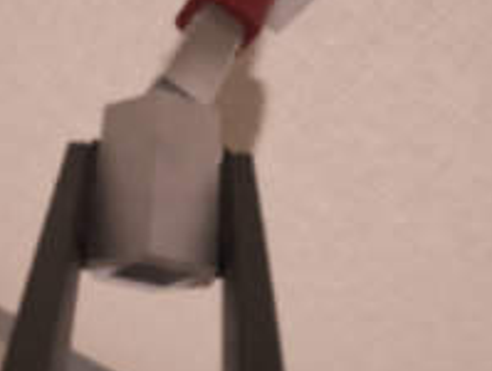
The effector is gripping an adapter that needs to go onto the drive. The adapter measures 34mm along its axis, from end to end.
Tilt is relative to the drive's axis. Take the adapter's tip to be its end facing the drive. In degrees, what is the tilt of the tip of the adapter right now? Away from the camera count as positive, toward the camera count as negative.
-4.8°
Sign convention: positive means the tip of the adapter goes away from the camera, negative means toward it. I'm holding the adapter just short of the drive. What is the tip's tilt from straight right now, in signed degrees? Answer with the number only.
-4.8
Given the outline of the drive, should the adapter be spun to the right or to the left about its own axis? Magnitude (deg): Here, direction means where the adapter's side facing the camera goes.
2.3 deg left
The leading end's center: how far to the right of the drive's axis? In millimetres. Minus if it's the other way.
+0.2
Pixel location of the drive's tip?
(171, 105)
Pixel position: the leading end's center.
(162, 123)
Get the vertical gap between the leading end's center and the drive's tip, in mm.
7.1
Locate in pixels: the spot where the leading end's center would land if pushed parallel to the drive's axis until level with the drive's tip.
(174, 101)
